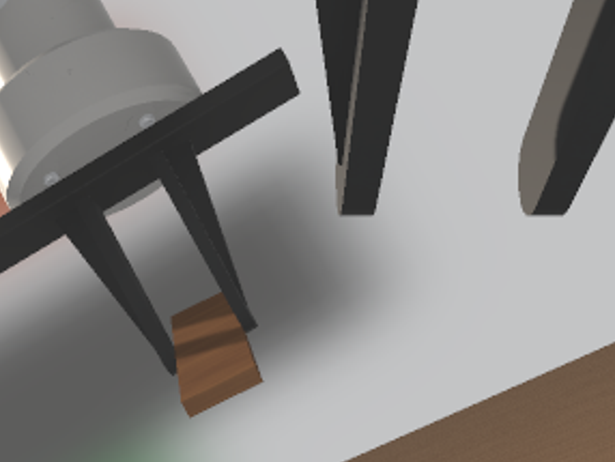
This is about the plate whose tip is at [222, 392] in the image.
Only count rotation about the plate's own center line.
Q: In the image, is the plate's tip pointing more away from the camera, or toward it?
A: toward
